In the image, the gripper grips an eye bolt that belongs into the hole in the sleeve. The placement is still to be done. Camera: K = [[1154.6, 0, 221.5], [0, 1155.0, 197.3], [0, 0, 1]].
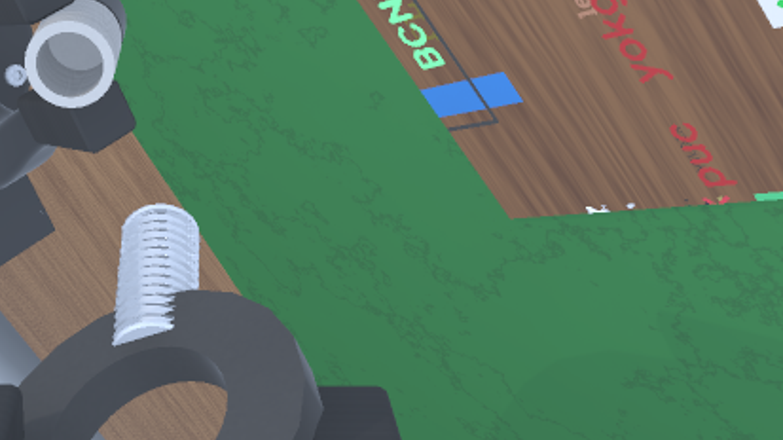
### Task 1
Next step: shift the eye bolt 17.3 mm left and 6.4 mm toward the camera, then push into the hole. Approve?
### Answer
Not yet. Swing the eye bolt's tail end 3° left and 16° toward the camera, pivoting on its tip. Then make that move, and guide it straight in.
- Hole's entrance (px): (69, 65)
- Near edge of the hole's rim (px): (76, 32)
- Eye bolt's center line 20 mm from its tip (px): (154, 348)
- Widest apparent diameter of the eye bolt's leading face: 76 px
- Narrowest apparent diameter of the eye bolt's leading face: 57 px
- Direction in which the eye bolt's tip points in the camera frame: [0.00, -0.63, 0.78]
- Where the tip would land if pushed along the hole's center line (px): (170, 128)
